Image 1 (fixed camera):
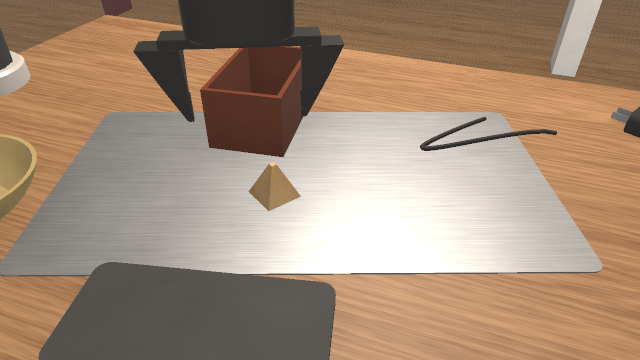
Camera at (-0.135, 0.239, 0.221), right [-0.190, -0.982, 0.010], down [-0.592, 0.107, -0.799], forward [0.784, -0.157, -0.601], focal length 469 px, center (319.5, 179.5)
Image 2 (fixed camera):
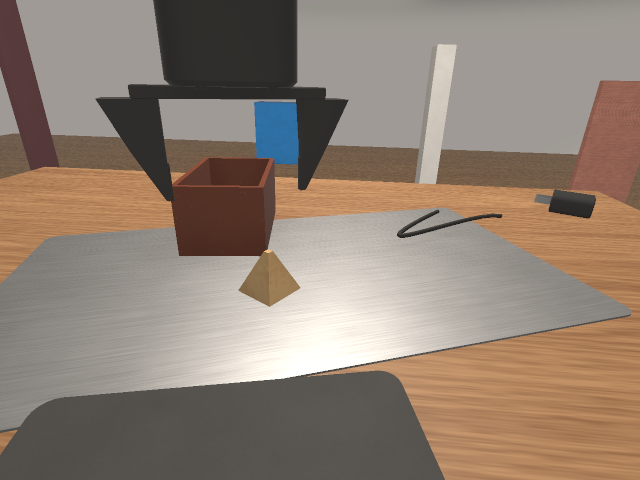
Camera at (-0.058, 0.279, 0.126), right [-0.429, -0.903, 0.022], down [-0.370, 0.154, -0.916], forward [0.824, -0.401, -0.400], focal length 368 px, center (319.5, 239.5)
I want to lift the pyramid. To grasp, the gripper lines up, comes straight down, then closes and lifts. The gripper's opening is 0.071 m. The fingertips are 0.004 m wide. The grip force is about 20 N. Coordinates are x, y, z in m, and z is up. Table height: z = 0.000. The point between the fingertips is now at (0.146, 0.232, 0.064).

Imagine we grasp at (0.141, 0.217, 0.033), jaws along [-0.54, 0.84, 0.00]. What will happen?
The fingers miss it, and close on air.
